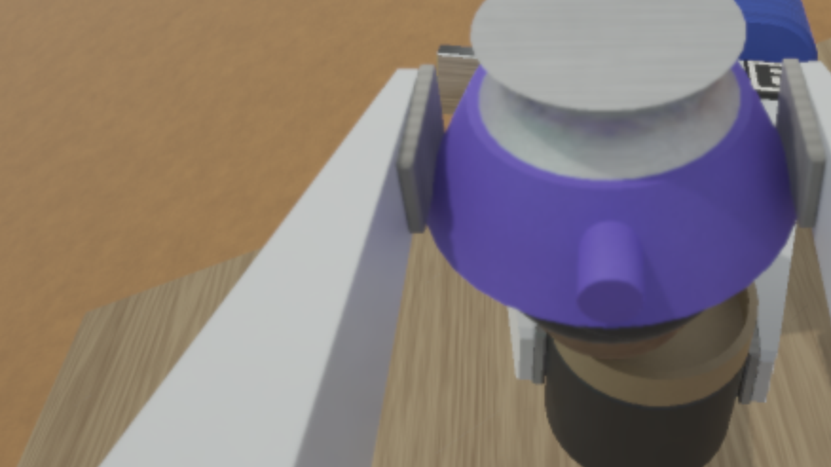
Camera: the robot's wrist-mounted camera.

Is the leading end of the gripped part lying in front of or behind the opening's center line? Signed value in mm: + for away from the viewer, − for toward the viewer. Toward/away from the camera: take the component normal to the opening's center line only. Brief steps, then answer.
Tip at (612, 293), opening at (654, 289)
Gap along the axis ≈ 4.8 mm
Pushed straight in, it lands at (610, 311)
Its miss has a component of 28.1 px toward the viewer
Scale that way ≈ 4.45 px/mm
Offset = 28.1 / 4.45 = 6.3 mm
=> -6.3
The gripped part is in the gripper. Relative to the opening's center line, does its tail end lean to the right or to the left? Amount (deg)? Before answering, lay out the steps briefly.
Tip at (612, 293)
50 mm back along its center line: (608, 58)
If it were straight, that would be at (638, 63)
The difference has a component of 31.0 px to the left
At about 7.08 px/mm, that's 31.0 / 7.08 = 4.4 mm
Its tail end leans asin(4.4 / 50) = 5° that way, so its tip points to the right
=> 5° left
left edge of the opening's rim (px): (561, 275)
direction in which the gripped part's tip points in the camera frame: [0.03, 0.80, 0.60]
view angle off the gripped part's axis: 41°
